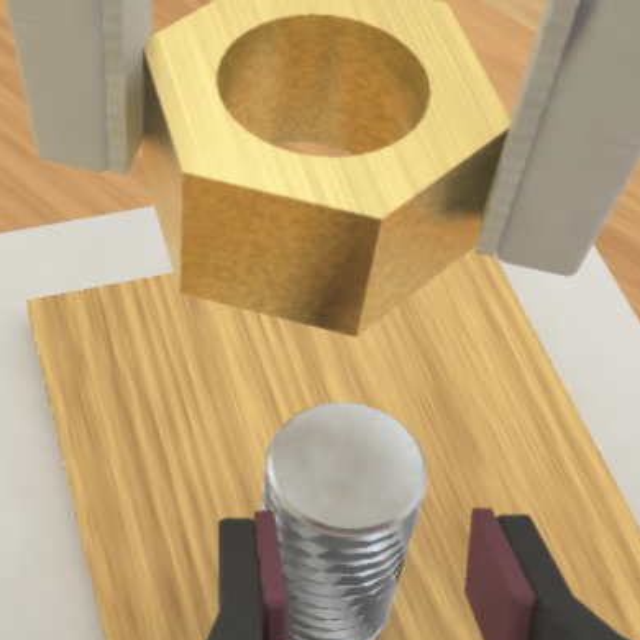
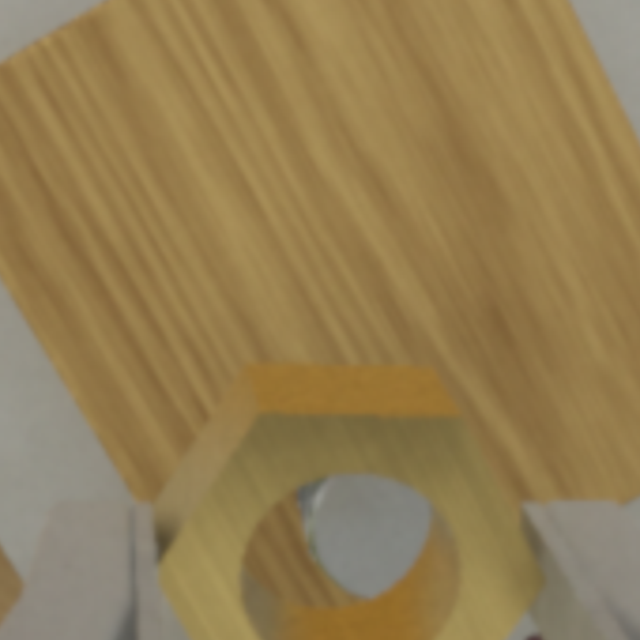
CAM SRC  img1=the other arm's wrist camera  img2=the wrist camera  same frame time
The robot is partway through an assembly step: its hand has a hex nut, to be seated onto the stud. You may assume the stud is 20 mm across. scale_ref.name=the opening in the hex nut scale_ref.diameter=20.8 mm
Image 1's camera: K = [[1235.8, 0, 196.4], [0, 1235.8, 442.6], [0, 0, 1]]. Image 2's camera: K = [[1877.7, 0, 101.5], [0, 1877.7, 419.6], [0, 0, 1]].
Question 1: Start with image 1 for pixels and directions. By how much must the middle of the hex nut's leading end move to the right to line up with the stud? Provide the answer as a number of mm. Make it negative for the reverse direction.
9

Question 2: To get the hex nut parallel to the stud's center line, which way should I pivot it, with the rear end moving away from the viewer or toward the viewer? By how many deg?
0 degrees

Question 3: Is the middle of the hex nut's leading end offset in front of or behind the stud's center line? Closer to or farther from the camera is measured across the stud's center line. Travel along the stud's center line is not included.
Behind

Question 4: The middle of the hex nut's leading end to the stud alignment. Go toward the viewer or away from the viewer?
Toward

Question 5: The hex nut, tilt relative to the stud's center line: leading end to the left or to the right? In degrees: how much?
Left, 1 degree

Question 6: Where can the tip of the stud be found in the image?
(347, 463)

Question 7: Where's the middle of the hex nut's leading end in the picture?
(305, 208)

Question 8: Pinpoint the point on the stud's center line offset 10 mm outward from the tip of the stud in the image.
(356, 414)

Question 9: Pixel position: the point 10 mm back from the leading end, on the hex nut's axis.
(315, 137)

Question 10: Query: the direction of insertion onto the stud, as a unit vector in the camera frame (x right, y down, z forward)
[0.00, 0.57, 0.82]

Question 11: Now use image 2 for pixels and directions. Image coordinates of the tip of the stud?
(390, 528)

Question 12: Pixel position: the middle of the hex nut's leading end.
(329, 514)

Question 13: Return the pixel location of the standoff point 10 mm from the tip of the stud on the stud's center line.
(400, 560)

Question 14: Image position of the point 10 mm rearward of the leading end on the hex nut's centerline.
(341, 550)

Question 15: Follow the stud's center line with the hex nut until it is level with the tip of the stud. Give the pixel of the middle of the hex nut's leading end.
(307, 430)

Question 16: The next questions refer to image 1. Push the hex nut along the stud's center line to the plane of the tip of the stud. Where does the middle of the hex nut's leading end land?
(288, 368)
